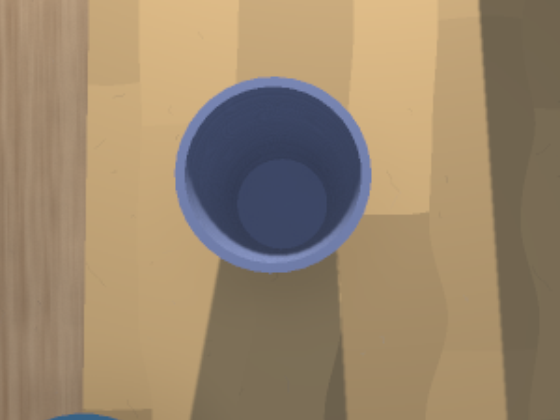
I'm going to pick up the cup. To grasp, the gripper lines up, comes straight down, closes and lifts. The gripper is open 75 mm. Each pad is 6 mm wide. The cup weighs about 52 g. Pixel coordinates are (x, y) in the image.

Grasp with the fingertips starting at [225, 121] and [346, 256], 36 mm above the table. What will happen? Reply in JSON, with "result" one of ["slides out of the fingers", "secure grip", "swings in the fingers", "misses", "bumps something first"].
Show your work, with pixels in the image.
Way in: clear.
The fingers overlap it by 47 mm from their tips.
Width at the pads: 66 mm
Once gripped, the pads press on it head-on.
Weight: about 52 g
Center of mass: [278, 192], 4 mm horizontally from the middle of where it's gripped
The pads can hold that.
Answer: {"result": "secure grip"}
